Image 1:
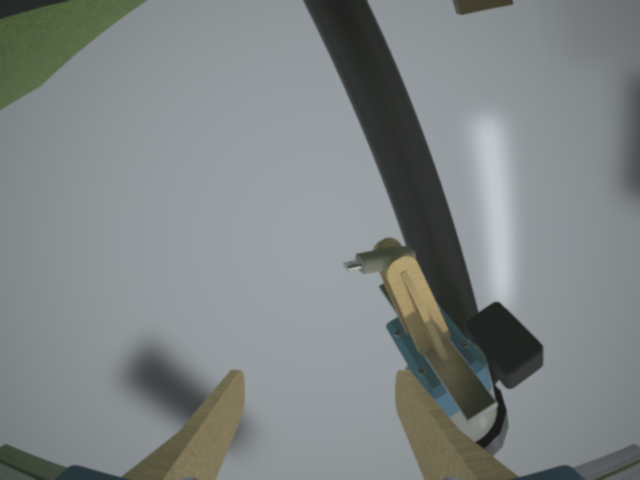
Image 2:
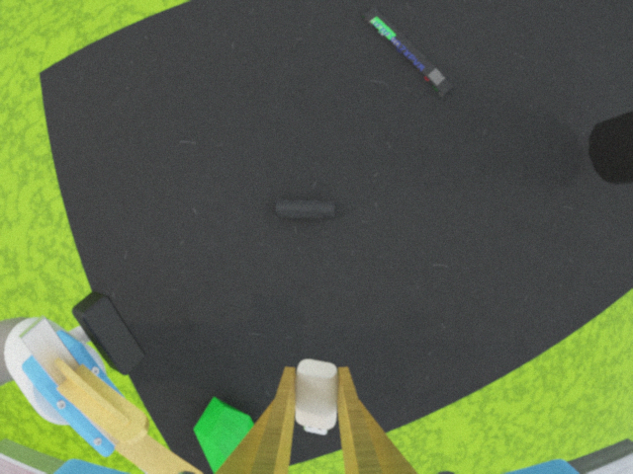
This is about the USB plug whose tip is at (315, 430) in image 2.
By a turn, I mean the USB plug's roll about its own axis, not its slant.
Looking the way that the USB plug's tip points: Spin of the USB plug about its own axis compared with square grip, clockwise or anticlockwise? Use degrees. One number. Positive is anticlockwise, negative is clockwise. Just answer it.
-14
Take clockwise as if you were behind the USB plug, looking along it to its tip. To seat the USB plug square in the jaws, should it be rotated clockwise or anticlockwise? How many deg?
14° anticlockwise
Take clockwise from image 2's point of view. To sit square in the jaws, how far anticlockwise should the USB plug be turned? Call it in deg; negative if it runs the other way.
14
